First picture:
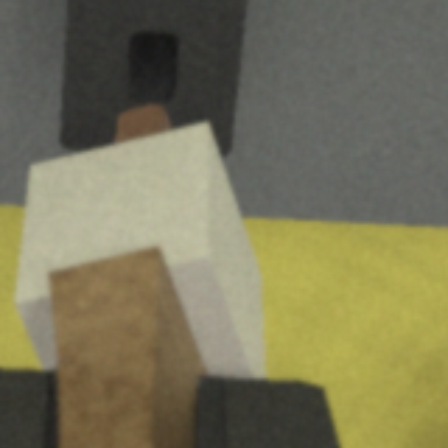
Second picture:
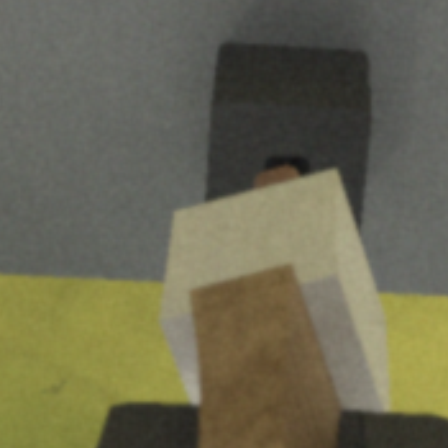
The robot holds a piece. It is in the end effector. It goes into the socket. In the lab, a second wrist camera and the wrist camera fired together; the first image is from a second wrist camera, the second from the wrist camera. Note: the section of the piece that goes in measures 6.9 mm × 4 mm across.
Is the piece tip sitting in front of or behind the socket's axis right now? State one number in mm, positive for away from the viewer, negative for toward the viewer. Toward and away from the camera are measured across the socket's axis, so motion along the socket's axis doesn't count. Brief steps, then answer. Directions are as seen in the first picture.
The first picture: tip at (150, 138), socket at (152, 67)
The second picture: tip at (284, 200), socket at (285, 188)
Let g be the gap along the axis, d the offset away from the first picture's camera, and s the offset to the right in the first picture
s ≈ 0.0 mm
In the first picture it looks 5.8 mm out along the axis: 0.54 g + 0.84 d = 5.8
In the second picture it looks 1.0 mm out along the axis: 0.54 g - 0.84 d + 0.01 s = 1.0
Solving: g = 6.3 mm, d = 2.9 mm
Answer: 2.9
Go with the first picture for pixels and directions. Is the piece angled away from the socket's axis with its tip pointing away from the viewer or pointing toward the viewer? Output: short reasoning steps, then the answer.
If it were straight, the piece would be seen about 35° from end-on
It's seen about 36° from end-on
Its back end leans 36 - 35 = 1° away from the viewer, so its tip points toward the viewer
Answer: toward
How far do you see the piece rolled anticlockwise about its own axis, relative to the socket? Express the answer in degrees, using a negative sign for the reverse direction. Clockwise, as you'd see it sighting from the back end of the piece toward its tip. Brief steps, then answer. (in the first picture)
Across its tip, its midline runs from (127, 144) to (174, 133)
Matched to the socket, that would run from (126, 137) to (175, 140)
So it's rolled about 21° anticlockwise
Answer: 21
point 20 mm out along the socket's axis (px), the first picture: (147, 213)
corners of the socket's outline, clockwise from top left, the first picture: (129, 30), (180, 33), (174, 104), (124, 101)
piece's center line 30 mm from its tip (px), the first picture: (142, 402)
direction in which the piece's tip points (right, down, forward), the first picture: [-0.07, -0.46, 0.88]
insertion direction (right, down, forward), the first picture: [-0.07, -0.44, 0.90]
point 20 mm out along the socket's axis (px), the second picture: (280, 320)
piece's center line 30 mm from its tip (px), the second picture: (276, 412)
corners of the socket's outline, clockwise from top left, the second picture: (265, 154), (311, 157), (305, 222), (260, 219)
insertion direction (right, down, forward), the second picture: [-0.07, -0.40, 0.91]
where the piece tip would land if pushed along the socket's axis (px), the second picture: (285, 162)
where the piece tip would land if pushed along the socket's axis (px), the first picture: (152, 95)
